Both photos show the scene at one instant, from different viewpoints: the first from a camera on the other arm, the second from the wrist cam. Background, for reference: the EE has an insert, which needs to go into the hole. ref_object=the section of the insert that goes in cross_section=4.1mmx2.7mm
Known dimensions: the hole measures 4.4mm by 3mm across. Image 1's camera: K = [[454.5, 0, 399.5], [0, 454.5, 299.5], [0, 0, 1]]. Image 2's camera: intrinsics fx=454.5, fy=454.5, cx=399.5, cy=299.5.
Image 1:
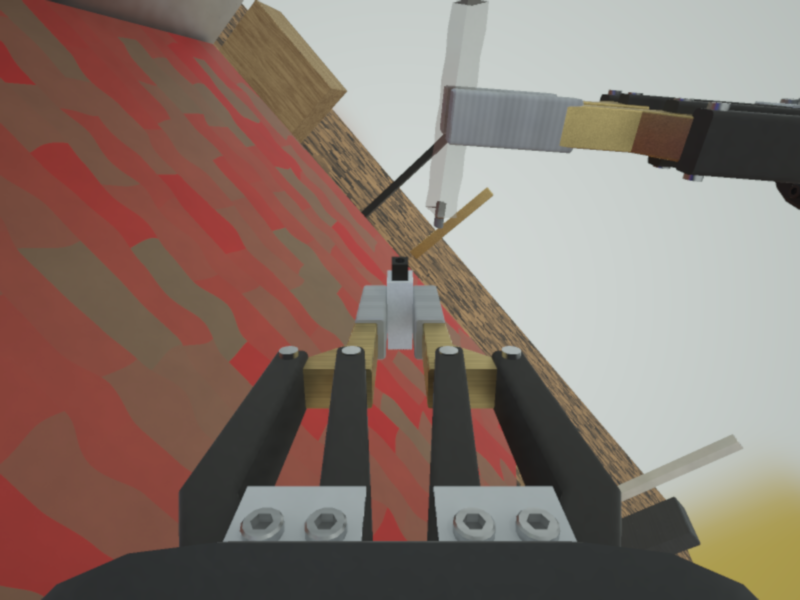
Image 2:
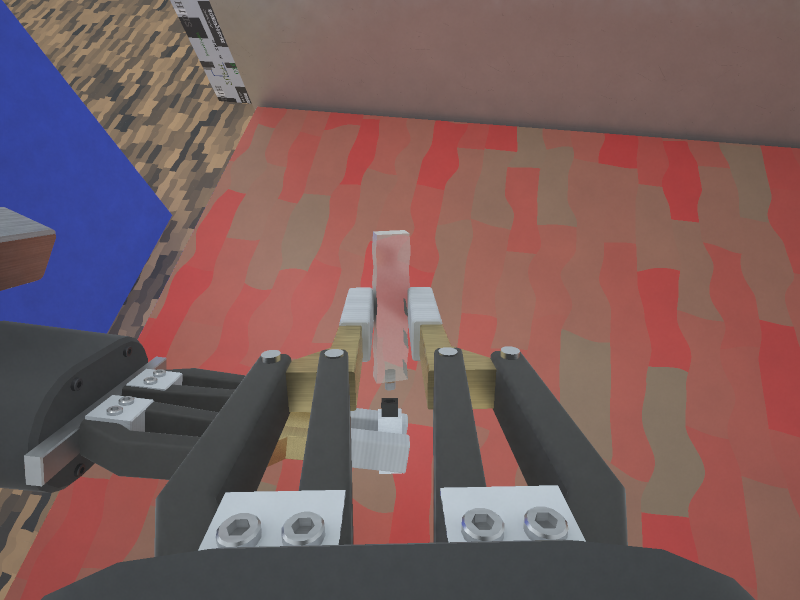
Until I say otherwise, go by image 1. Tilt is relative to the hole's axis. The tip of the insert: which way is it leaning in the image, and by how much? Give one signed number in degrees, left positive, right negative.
6°
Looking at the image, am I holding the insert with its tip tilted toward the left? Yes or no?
Yes
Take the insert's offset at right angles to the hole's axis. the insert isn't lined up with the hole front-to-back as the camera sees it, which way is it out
back, away from the camera
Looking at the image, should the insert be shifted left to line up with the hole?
Yes
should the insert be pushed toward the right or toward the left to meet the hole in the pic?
toward the left
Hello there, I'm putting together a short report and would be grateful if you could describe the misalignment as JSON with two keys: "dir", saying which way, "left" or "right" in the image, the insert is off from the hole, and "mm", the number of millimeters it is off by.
{"dir": "right", "mm": 12}
